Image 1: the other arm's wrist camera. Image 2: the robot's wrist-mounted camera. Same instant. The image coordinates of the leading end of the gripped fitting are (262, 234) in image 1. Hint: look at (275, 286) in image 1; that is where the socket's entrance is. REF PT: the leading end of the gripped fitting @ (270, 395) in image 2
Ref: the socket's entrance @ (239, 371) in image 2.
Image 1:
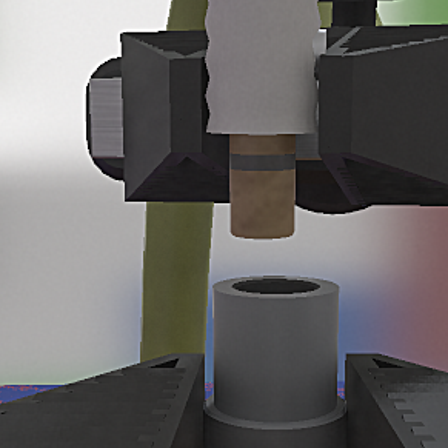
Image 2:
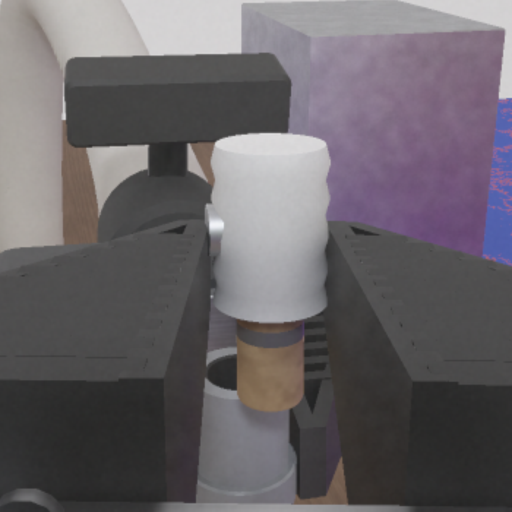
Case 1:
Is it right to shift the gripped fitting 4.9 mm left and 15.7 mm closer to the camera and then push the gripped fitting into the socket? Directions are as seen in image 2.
No. That move goes the wrong way. Tilt the gripped fitting's rear end 2.9° closer to the camera, pivoting on its leading end. Move the gripped fitting 4.9 mm left and 15.7 mm farther from the camera. Then slide it straight in.
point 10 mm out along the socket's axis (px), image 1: (276, 212)
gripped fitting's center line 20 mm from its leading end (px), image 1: (262, 100)
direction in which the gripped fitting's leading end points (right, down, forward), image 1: [0.00, 0.97, 0.24]
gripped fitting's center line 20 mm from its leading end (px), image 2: (270, 269)
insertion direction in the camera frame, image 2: [0.00, 0.97, 0.26]
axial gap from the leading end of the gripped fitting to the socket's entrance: 5.2 mm
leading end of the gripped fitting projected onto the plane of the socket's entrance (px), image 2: (269, 425)
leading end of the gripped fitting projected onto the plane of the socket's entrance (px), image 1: (262, 267)
